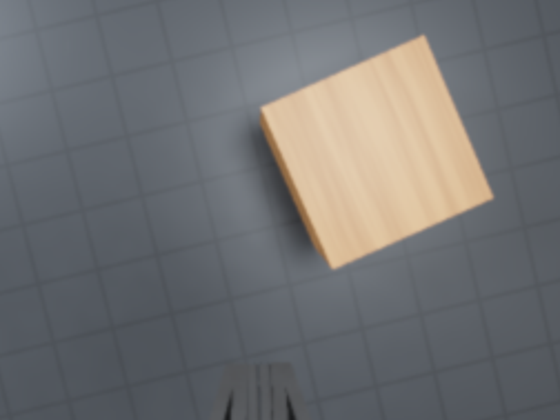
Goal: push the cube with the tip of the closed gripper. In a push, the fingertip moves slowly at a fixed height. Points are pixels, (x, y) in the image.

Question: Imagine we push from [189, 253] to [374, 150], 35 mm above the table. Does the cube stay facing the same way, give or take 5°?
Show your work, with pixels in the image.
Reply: In the image, it goes mostly right.
The center of mass is at [362, 155].
The push's line passes through the center of mass.
Pushing right, through the center of mass, slides it with almost no turn.
Answer: Yes
